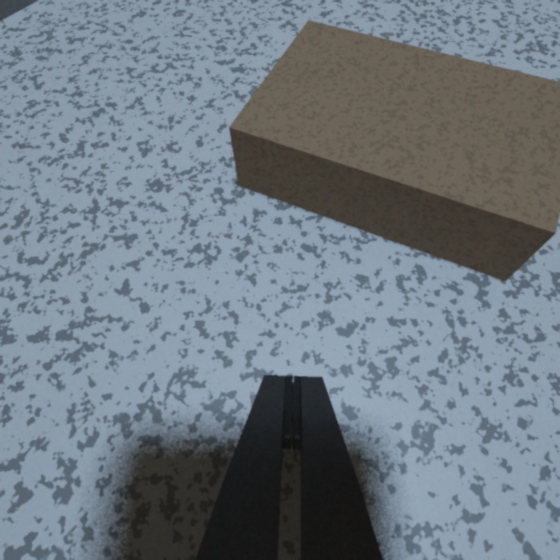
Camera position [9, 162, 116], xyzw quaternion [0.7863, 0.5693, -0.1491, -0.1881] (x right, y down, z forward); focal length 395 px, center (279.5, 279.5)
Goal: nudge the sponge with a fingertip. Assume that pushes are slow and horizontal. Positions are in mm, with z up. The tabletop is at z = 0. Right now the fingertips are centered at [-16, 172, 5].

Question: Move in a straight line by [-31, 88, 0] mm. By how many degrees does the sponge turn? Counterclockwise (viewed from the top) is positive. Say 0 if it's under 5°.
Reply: 21

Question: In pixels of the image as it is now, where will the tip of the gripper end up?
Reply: [506, 214]
